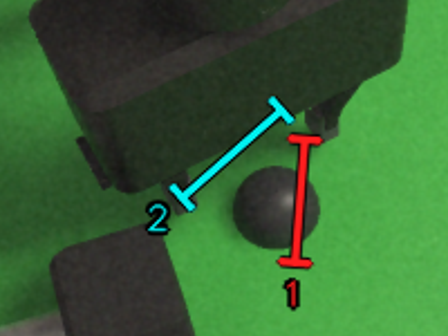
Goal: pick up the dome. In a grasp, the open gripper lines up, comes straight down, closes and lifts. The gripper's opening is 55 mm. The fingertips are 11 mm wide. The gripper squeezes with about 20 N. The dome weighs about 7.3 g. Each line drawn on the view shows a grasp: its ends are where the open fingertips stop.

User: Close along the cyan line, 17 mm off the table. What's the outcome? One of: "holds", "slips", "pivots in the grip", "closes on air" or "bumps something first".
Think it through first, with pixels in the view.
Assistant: Open fingertips: [182, 197] and [281, 110]
Way in: clear.
Between the pads: nothing. They close 12 mm to the side of it.
Answer: closes on air
